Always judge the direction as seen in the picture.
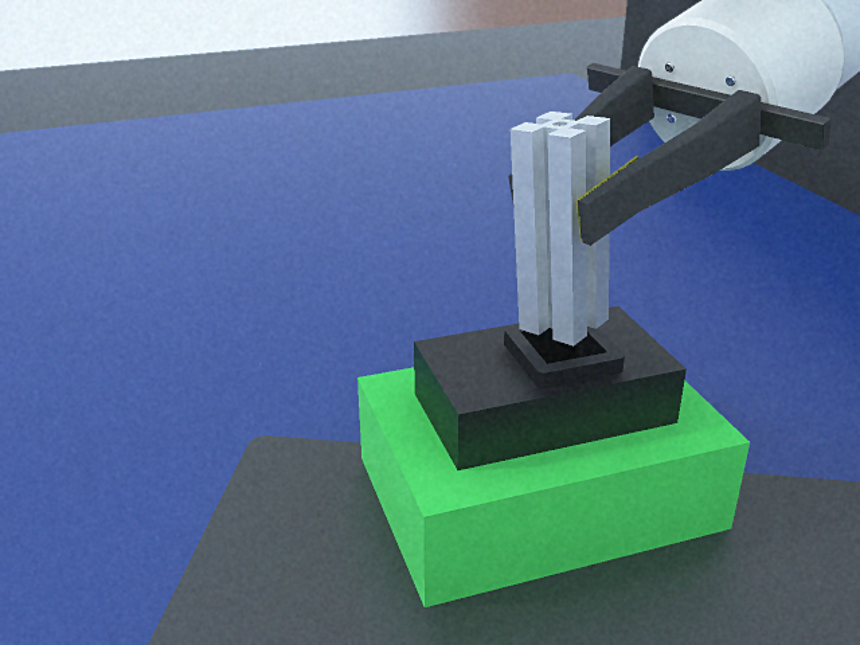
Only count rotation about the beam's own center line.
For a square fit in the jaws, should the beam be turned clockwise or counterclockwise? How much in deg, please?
clockwise, 8°
